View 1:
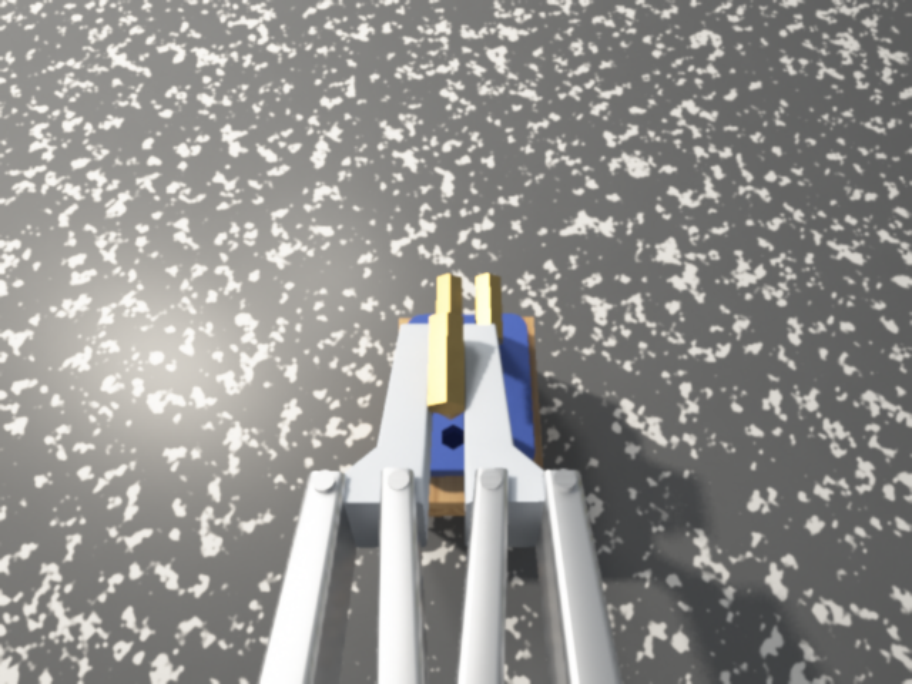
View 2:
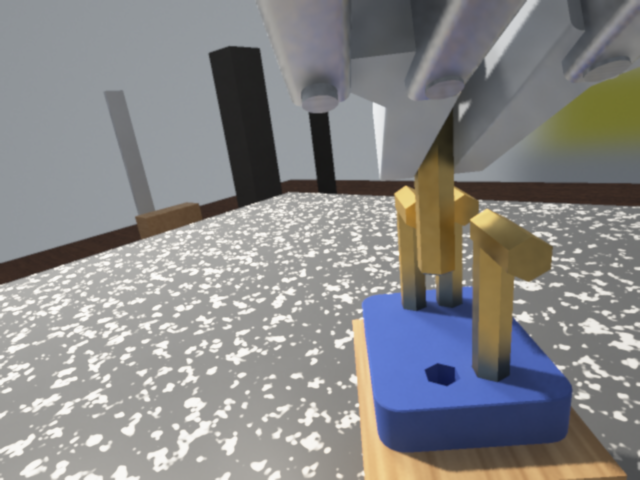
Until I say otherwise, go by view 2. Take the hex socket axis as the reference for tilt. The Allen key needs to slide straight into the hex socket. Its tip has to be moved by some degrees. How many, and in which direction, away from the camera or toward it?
3 degrees, away from the camera.
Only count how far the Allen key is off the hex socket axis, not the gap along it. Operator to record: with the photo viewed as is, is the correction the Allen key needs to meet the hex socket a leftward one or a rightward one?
Rightward
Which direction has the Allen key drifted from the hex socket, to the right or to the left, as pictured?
It has drifted to the left.
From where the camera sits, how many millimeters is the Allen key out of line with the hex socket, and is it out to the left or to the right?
0.9 mm, to the left
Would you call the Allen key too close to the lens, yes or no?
No
